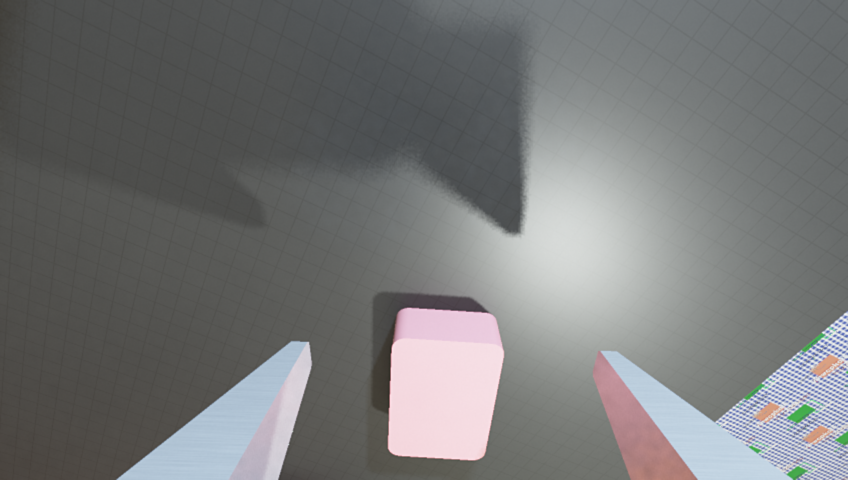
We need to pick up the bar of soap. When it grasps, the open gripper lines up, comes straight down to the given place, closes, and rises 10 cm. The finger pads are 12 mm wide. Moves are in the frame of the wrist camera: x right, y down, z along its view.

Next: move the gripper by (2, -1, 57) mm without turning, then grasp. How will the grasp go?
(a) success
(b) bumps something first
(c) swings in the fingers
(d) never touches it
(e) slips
a

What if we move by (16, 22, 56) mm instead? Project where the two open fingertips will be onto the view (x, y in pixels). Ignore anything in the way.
(374, 366) and (580, 372)

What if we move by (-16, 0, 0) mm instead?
(266, 352) and (551, 361)

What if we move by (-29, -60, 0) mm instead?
(229, 185) and (514, 192)
